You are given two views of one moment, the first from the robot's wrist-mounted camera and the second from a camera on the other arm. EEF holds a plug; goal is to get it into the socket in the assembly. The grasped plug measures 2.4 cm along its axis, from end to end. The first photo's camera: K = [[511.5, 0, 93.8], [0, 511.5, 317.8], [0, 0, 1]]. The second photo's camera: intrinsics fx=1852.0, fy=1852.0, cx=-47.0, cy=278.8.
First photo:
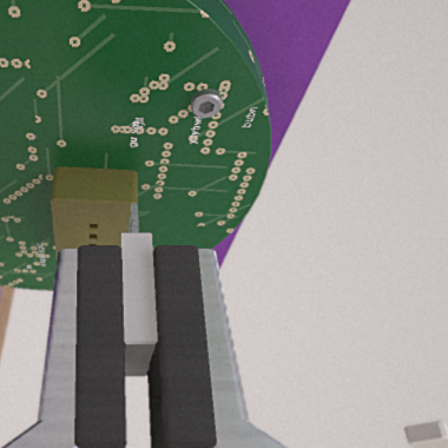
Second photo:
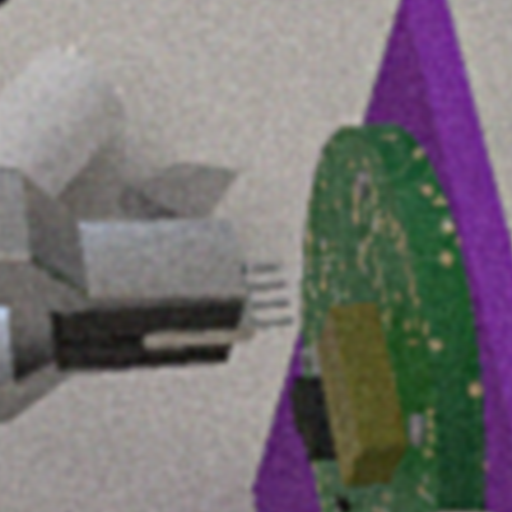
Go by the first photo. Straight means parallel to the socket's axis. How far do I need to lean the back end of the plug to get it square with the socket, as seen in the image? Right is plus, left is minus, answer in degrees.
-3°

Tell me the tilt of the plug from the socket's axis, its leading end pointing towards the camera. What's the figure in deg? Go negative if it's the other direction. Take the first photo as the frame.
0

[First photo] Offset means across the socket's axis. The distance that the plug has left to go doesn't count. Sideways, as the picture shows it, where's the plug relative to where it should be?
Too far right

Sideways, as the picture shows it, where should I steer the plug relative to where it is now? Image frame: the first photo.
Further left

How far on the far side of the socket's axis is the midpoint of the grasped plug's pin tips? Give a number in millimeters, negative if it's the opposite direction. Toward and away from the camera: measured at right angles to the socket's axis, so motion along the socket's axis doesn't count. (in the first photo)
-15.7

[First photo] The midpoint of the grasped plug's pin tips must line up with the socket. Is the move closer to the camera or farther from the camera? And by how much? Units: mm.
farther, 15.7 mm
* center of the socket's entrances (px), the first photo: (92, 241)
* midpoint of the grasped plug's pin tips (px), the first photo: (131, 224)
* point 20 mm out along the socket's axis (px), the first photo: (87, 334)
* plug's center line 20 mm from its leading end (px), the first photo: (135, 335)
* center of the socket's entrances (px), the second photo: (336, 396)
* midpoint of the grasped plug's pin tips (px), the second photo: (286, 293)
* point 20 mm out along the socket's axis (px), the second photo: (213, 404)
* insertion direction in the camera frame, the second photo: [1.00, -0.07, 0.02]
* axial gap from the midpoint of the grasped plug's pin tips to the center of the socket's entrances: 6.4 mm
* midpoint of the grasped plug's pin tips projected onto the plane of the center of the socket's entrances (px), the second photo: (326, 291)
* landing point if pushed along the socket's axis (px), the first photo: (132, 193)

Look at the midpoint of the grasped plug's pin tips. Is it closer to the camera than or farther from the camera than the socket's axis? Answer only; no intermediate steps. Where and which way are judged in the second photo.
farther

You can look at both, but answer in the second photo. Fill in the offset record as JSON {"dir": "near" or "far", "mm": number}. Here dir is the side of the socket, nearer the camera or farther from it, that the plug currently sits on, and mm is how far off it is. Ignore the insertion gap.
{"dir": "far", "mm": 1.6}
